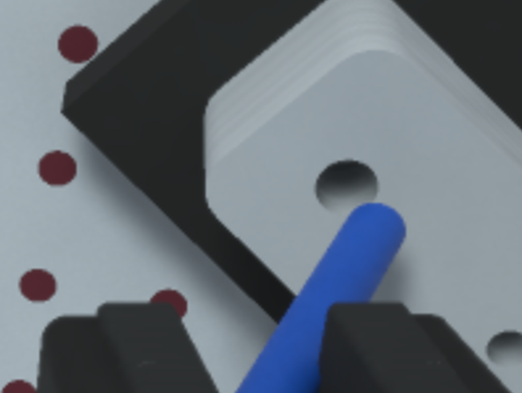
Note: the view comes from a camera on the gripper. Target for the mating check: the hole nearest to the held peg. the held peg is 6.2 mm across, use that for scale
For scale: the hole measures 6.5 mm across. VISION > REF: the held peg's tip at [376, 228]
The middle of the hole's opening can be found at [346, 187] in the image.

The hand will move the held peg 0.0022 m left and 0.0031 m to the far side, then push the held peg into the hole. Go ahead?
Not yet. That move goes the wrong way. Swing the held peg's back end 15° right and 5° to the far side, pivoting on its tip. Move the held peg 0.0022 m left and 0.0031 m to the near side. Then slide it straight in.

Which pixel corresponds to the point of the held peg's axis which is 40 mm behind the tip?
[282, 383]

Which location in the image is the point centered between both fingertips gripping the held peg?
[238, 381]

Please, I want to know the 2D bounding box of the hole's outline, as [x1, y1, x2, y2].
[315, 160, 378, 214]

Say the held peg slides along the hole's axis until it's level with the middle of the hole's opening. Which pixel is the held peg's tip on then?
[372, 209]

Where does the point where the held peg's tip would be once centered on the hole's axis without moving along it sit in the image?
[349, 206]

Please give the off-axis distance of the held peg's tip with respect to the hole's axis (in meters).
0.0038 m
